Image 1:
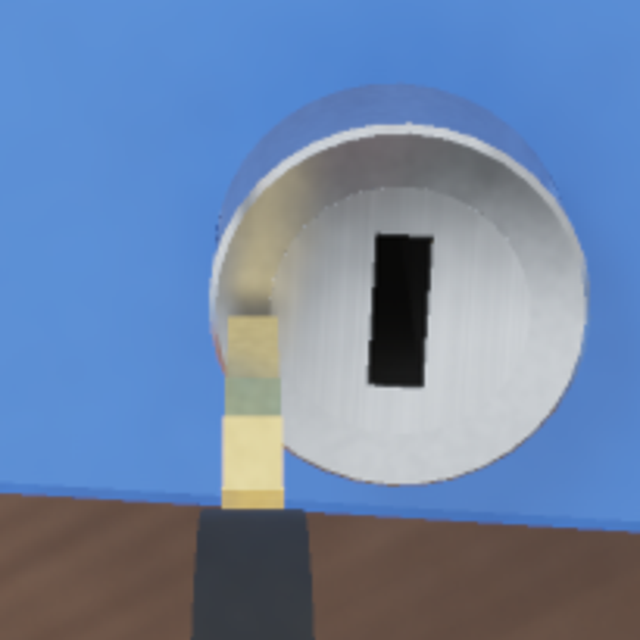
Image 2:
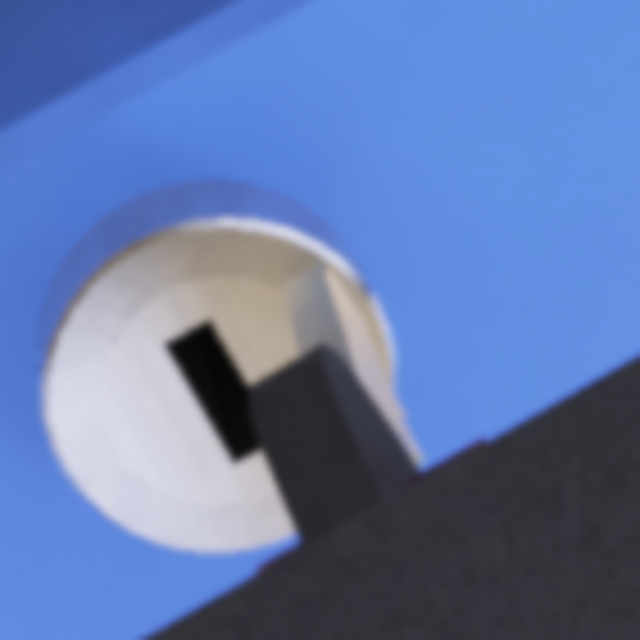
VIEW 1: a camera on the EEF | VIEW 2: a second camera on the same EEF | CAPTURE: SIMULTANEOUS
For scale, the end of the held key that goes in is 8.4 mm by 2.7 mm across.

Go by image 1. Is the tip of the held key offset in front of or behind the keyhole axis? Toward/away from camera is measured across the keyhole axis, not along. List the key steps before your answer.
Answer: Image 1: tip at x=252, y=338, keyhole at x=399, y=311
Image 2: tip at x=334, y=316, keyhole at x=221, y=392
Let g be the gap along the axis, d the offset away from image 1's camera, and s the offset to the right in image 1
s ≈ -8.2 mm
In image 1 it looks 0.5 mm out along the axis: 0.43 g + 0.9 d + 0.09 s = 0.5
In image 2 it looks -2.5 mm out along the axis: 0.4 g - 0.87 d + 0.3 s = -2.5
Solving: g = 1.4 mm, d = 0.7 mm
Final answer: behind
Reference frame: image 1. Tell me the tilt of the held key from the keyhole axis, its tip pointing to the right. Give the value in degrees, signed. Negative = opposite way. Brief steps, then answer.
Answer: Tip at x=252, y=338
20 mm back along its center line: x=252, y=576
If it were straight, that would be at x=238, y=555
The difference has a component of 13.4 px to the right
At about 23.51 px/mm, that's 13.4 / 23.51 = 0.6 mm
Its tail end leans asin(0.6 / 20) = 2° that way, so its tip points to the left
Final answer: -2
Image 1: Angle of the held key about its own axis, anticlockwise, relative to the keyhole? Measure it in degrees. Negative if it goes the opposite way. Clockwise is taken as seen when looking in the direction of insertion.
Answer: 3
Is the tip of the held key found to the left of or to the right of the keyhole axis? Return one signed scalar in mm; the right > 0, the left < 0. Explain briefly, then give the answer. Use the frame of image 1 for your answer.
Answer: Tip at x=252, y=338, keyhole at x=399, y=311
Gap along the axis ≈ 1.4 mm
Pushed straight in, it lands at x=253, y=327
Its miss has a component of 146.6 px to the left
Scale that way ≈ 17.94 px/mm
Offset = 146.6 / 17.94 = 8.2 mm
Final answer: -8.2
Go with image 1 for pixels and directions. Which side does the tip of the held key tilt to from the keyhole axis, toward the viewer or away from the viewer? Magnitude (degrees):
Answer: 3 degrees toward
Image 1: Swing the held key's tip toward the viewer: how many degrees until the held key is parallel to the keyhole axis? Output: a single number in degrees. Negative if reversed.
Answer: -3
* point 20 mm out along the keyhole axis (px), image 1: x=428, y=517
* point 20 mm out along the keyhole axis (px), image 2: x=264, y=547
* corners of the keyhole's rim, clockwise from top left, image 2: x=162, y=343, x=209, y=317, x=280, y=440, x=233, y=465
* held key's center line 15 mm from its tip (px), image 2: x=364, y=414
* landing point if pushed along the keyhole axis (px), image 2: x=330, y=307
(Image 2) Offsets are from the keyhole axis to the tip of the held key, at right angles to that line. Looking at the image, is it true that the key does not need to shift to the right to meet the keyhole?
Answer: Yes
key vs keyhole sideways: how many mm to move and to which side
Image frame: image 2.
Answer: 7.7 mm, left
